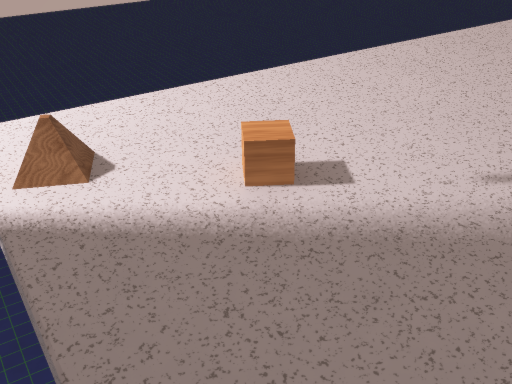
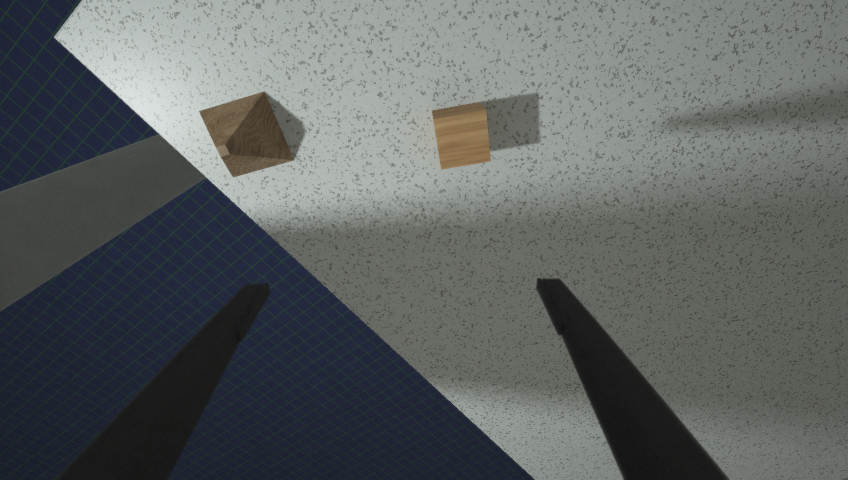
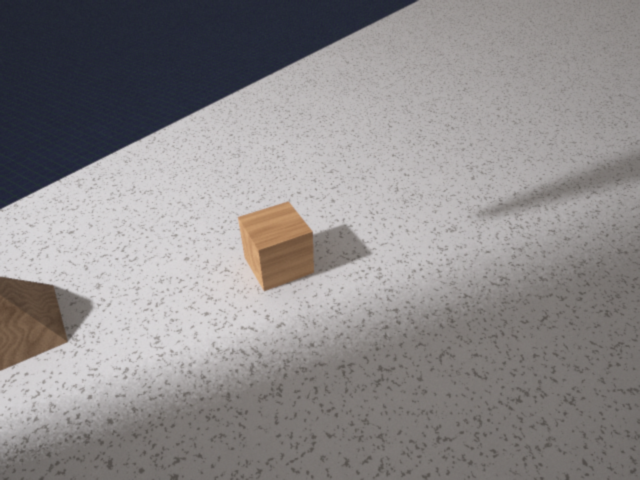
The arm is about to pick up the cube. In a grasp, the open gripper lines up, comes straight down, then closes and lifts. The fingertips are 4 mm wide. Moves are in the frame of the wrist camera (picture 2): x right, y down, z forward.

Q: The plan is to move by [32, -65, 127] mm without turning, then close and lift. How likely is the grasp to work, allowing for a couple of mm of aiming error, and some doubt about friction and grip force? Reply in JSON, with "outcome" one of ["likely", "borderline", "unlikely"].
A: {"outcome": "unlikely"}

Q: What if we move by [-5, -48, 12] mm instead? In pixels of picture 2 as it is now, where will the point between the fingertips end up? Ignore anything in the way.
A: [391, 154]

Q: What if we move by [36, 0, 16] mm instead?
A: [497, 280]

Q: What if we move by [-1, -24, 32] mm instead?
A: [405, 222]

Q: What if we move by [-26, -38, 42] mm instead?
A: [351, 191]

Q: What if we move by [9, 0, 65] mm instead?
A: [427, 270]

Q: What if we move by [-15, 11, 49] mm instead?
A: [376, 296]

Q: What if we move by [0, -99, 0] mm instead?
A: [403, 2]

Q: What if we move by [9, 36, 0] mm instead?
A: [428, 388]
